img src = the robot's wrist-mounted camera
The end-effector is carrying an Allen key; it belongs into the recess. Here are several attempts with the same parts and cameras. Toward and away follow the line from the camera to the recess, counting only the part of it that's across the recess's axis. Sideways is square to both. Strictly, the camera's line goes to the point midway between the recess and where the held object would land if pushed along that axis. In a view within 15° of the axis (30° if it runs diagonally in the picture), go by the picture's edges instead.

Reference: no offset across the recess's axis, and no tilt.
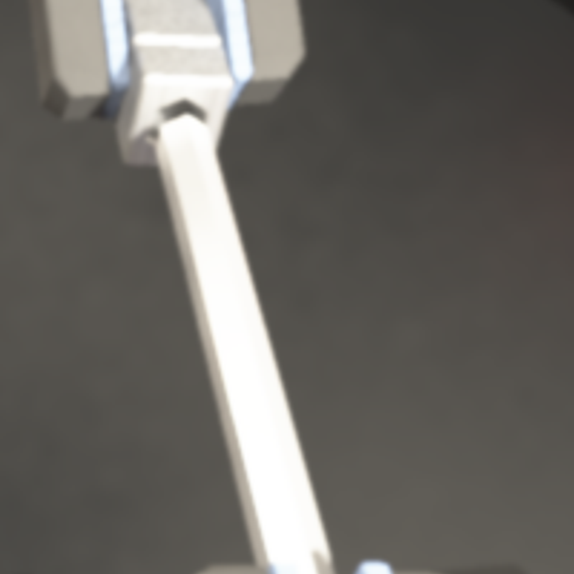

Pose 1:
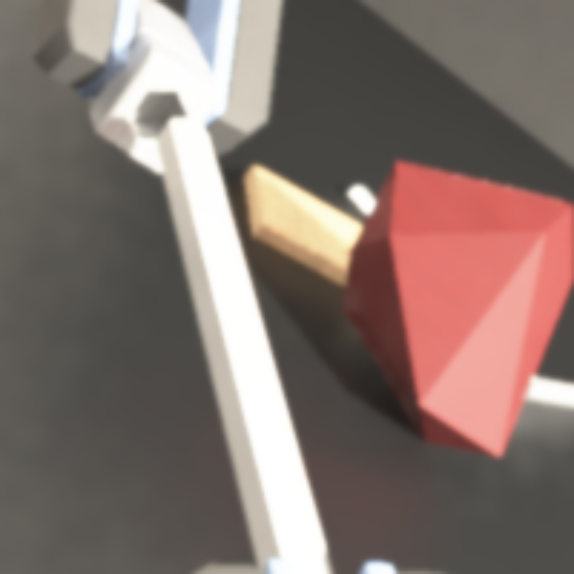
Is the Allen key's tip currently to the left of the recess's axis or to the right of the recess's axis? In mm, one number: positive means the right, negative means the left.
1.3
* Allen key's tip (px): [180, 137]
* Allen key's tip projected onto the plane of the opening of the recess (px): [170, 112]
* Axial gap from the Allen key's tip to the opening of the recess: 6.7 mm

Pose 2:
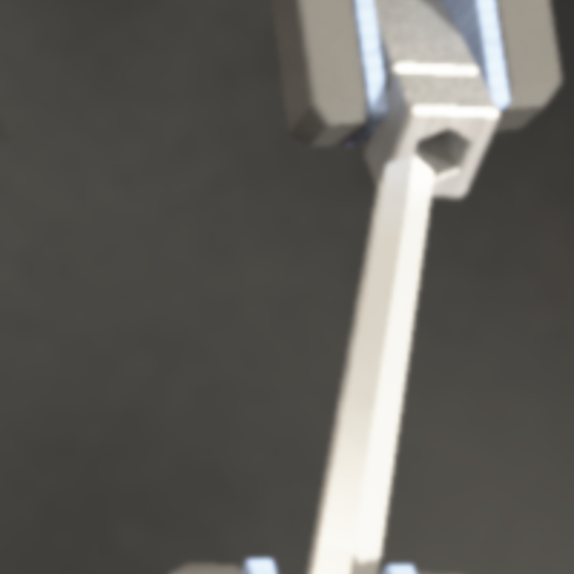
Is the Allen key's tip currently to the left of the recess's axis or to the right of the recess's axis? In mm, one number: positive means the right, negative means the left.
-3.4
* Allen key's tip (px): [406, 178]
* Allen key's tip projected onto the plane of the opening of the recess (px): [396, 155]
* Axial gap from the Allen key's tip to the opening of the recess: 4.0 mm

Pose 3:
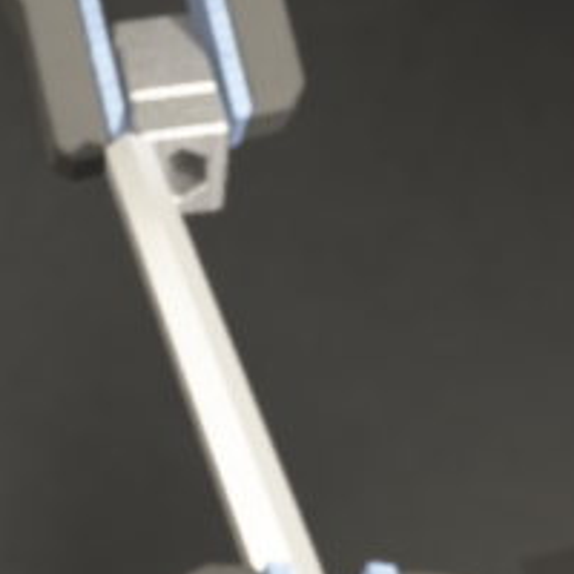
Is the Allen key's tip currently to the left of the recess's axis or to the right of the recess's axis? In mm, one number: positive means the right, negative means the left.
-4.6
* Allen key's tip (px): [127, 154]
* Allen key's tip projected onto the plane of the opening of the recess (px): [125, 148]
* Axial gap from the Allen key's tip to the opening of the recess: 1.0 mm

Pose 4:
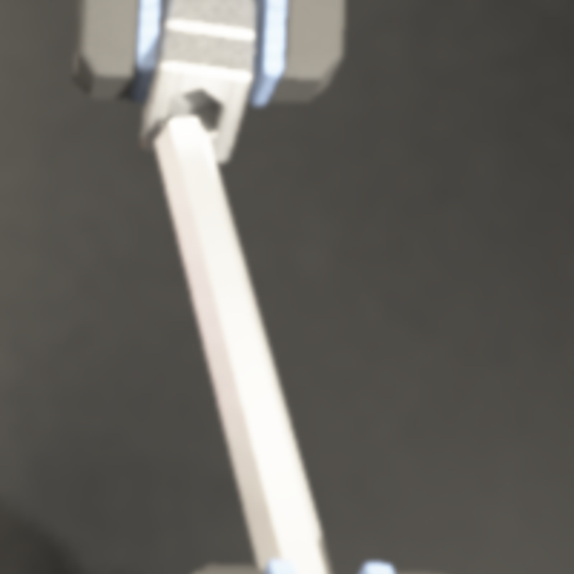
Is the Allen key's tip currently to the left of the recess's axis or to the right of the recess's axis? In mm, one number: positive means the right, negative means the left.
-1.0
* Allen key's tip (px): [180, 137]
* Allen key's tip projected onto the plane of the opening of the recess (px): [182, 126]
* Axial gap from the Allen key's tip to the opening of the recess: 1.9 mm

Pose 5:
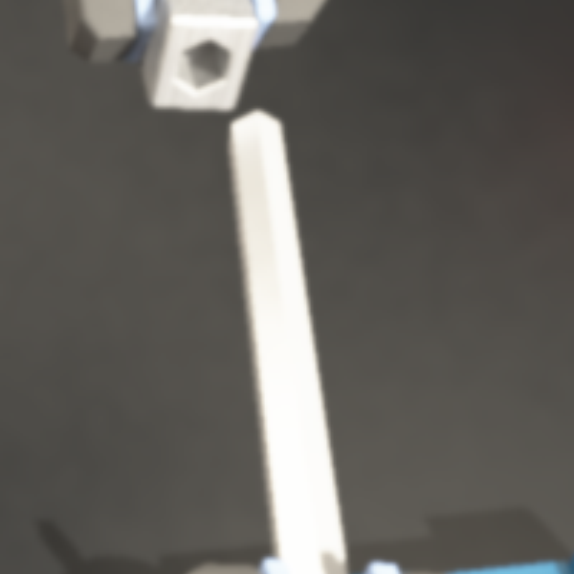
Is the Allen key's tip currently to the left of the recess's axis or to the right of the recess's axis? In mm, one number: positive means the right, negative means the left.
2.7
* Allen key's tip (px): [253, 133]
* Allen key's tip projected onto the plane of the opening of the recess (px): [236, 77]
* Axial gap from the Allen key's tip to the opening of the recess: 10.3 mm

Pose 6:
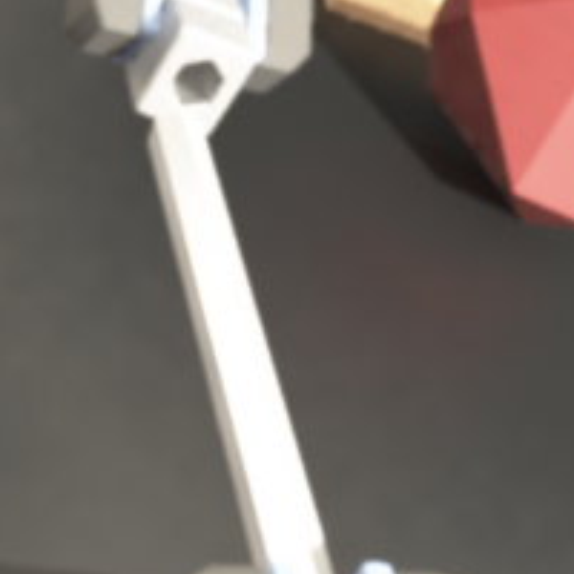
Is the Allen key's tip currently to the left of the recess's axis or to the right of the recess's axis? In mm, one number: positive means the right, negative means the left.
-3.2
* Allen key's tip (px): [173, 130]
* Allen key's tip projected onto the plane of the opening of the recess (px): [159, 79]
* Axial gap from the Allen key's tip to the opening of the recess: 9.4 mm

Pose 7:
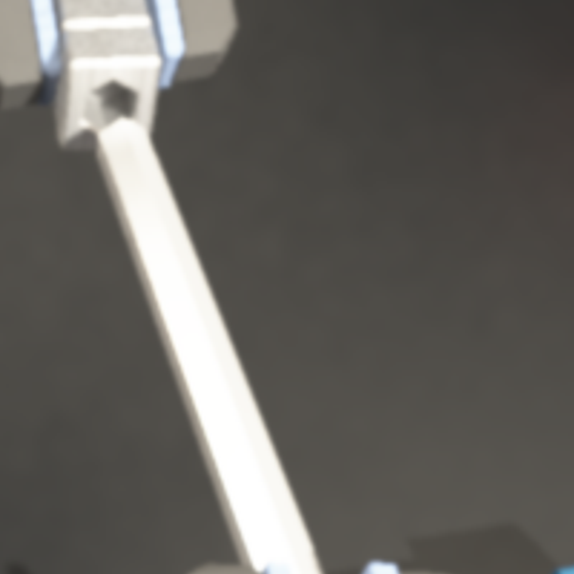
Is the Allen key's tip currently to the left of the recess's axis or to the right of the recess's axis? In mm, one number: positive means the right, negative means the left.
0.3
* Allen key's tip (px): [119, 140]
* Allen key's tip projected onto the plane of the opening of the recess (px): [114, 117]
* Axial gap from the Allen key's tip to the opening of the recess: 4.3 mm
